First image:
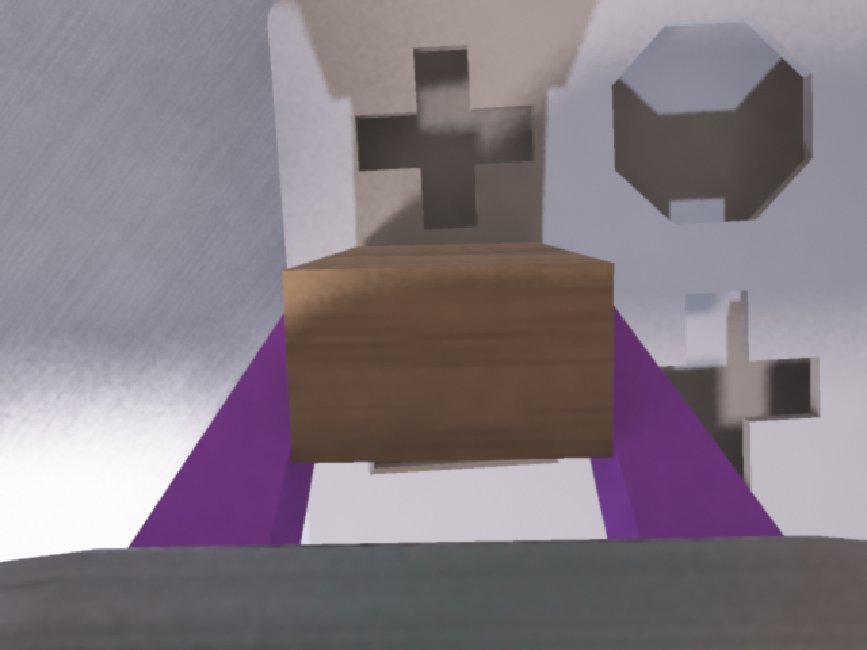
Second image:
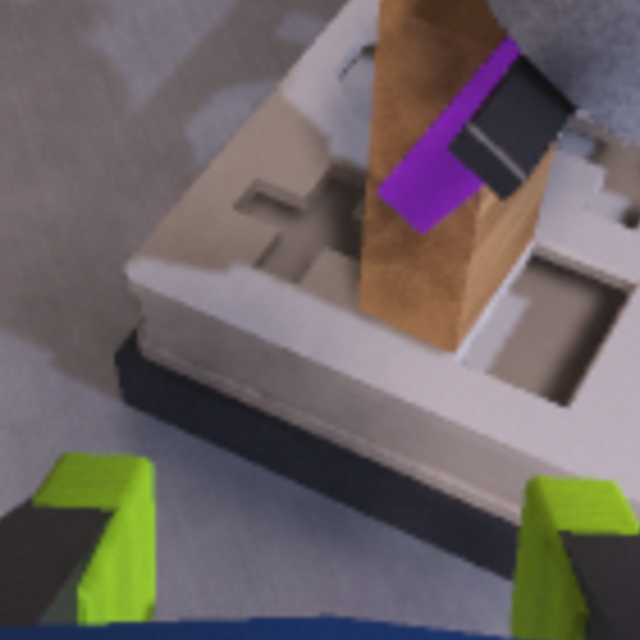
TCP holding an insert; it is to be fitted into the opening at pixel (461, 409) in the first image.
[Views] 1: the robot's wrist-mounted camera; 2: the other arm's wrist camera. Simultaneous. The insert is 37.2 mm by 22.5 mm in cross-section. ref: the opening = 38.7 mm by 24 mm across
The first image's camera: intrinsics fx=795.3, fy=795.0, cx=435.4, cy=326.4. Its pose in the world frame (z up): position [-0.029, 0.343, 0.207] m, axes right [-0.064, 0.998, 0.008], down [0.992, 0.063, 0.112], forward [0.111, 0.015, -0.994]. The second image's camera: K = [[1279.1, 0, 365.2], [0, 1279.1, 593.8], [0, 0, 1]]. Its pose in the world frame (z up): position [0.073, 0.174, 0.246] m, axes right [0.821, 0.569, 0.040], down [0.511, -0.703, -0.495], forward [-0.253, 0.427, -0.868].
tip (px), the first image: (448, 299)
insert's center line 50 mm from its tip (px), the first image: (449, 336)
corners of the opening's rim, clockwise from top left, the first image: (366, 358), (550, 347), (555, 458), (374, 469)
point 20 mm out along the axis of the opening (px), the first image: (465, 432)
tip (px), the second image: (447, 273)
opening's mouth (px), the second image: (549, 318)
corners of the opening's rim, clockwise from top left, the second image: (534, 239), (636, 280), (566, 404), (459, 359)
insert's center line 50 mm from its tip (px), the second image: (478, 78)
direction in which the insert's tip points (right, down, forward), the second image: [-0.05, 0.47, 0.88]
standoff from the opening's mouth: 3 mm
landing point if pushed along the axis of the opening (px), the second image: (446, 282)
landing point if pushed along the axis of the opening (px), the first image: (447, 298)
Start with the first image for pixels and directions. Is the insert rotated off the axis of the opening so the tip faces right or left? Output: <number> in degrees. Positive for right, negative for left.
1.2
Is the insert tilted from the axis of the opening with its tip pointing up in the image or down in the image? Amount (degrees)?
up, 1.5°
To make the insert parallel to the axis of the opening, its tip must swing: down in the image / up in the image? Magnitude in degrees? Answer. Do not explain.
down, 1.5°
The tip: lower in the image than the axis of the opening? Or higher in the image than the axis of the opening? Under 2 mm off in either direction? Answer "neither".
higher
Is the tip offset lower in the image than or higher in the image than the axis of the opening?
higher
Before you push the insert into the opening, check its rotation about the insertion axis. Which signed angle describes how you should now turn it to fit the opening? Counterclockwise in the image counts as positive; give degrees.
+2.1°
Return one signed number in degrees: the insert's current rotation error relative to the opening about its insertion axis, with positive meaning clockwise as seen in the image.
2.1
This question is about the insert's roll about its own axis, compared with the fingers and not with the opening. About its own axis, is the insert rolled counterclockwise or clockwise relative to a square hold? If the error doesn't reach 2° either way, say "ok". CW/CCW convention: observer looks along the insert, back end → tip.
ok
